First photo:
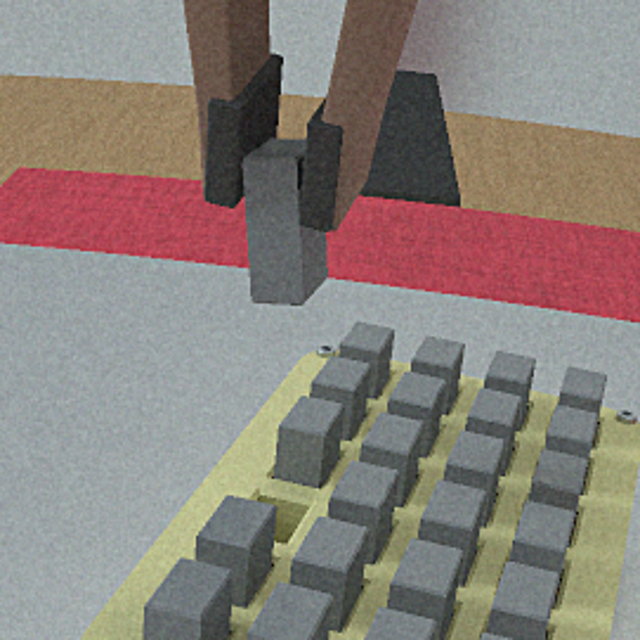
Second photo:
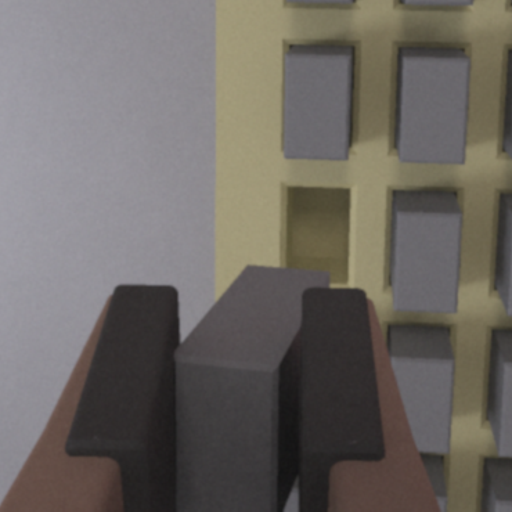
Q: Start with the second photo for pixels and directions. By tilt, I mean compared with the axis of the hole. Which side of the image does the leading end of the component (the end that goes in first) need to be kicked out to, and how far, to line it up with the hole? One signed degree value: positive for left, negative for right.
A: 8°
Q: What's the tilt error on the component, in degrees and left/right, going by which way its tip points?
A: 8° right
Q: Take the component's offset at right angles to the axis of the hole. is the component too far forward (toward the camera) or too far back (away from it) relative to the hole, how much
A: too far forward, 2.3 mm
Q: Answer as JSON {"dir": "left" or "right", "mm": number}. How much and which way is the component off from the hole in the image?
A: {"dir": "left", "mm": 1.7}
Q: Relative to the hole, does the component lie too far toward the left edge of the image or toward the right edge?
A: It lies too far toward the left edge.
